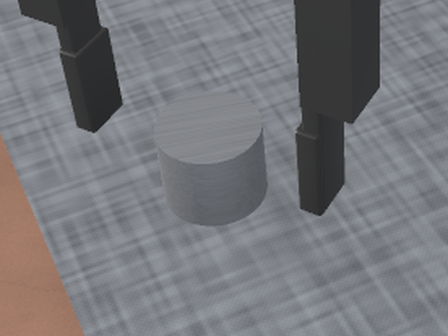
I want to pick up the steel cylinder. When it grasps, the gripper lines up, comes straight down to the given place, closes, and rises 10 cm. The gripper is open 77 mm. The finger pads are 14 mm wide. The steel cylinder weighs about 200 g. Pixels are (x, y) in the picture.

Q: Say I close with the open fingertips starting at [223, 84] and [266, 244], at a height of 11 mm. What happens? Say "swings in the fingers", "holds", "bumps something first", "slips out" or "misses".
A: holds
